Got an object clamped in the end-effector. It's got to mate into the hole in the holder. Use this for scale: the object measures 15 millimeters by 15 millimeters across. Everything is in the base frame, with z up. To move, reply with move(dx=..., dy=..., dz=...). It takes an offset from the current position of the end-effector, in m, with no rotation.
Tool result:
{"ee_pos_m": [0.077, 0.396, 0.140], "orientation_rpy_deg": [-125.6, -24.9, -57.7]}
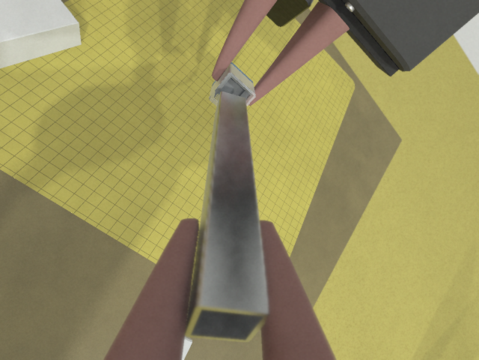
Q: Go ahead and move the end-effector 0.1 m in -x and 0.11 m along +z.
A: move(dx=-0.100, dy=0.000, dz=0.110)
